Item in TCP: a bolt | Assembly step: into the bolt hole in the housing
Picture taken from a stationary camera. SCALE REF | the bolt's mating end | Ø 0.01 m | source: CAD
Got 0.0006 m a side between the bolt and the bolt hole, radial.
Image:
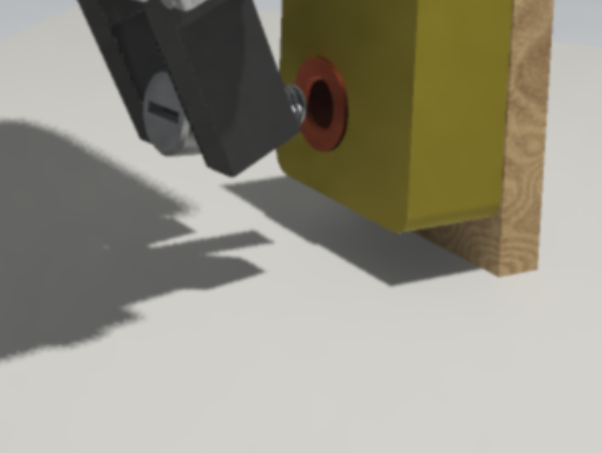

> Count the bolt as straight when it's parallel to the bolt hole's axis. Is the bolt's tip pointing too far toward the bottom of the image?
Yes
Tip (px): (294, 106)
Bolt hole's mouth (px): (318, 104)
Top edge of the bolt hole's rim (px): (315, 79)
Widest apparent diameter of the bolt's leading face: 43 px
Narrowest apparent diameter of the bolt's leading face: 24 px
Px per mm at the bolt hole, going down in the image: 4.5
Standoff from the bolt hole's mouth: 7.4 mm
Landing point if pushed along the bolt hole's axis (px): (322, 103)
